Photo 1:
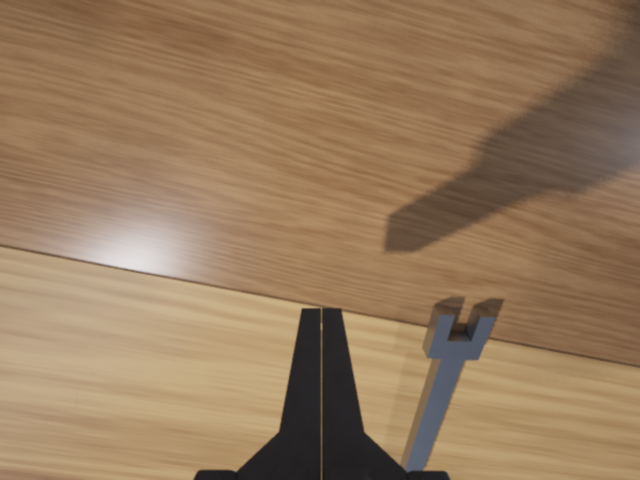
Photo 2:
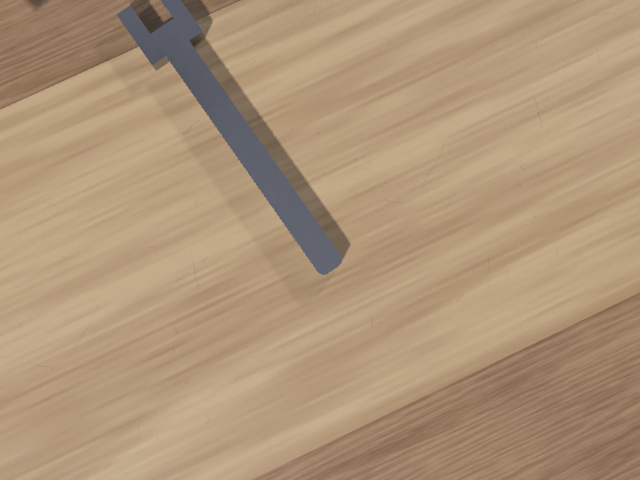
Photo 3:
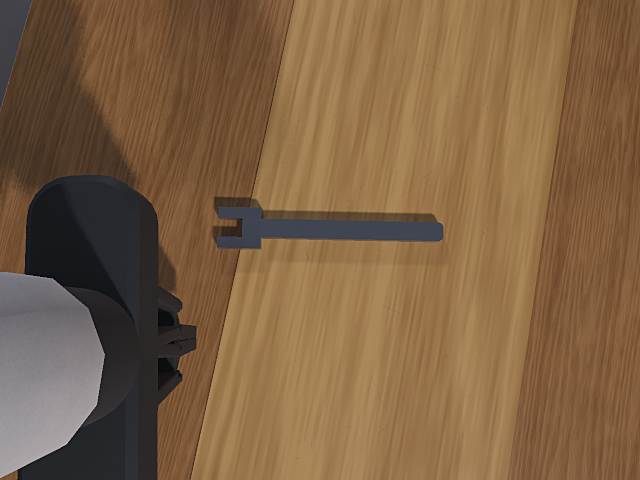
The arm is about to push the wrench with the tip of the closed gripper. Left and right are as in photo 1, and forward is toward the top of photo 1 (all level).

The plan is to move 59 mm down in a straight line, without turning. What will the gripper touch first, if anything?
The table
